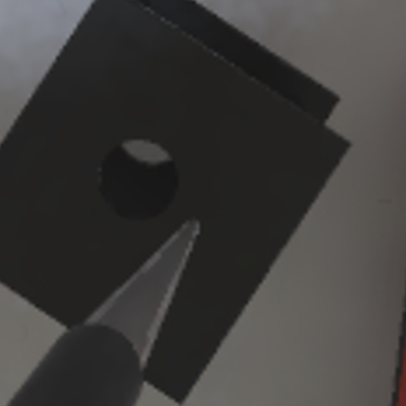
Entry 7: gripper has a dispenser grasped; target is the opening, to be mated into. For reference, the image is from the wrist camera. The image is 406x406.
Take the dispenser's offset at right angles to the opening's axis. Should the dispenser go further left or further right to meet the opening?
left
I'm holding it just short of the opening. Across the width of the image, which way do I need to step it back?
To the left.
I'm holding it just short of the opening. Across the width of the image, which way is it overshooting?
To the right.
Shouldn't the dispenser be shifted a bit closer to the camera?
Yes
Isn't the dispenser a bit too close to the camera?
No
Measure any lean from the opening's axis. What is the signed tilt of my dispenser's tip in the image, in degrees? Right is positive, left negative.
9.8°
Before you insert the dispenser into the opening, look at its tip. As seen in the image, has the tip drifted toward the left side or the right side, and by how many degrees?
The right side, 9.8 degrees
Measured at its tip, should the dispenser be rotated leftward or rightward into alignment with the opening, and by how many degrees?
Leftward, 9.8°
